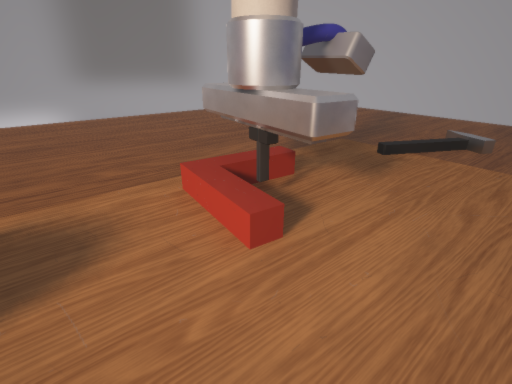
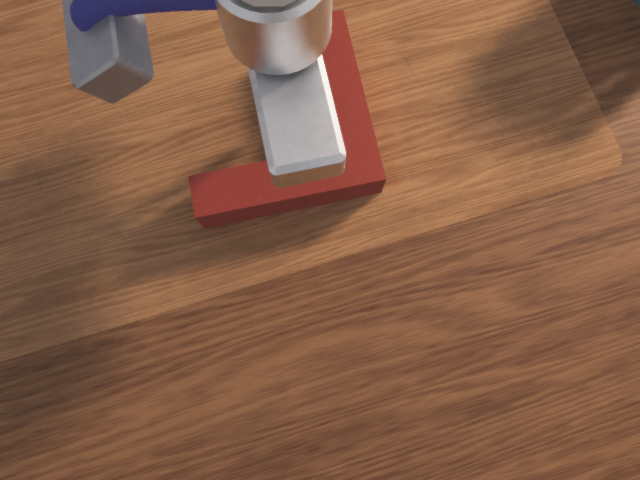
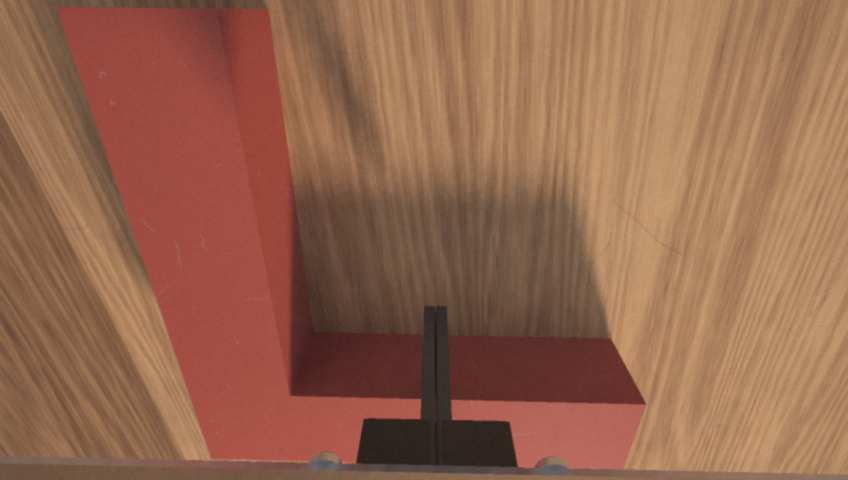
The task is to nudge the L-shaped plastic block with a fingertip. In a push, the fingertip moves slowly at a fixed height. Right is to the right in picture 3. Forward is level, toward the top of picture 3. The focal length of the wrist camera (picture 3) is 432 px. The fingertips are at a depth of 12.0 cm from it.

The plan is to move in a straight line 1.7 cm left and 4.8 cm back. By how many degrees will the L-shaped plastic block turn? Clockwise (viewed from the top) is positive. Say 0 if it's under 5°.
16

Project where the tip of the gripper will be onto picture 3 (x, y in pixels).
[382, 434]

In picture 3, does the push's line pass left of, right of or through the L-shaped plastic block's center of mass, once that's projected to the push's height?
Right of it
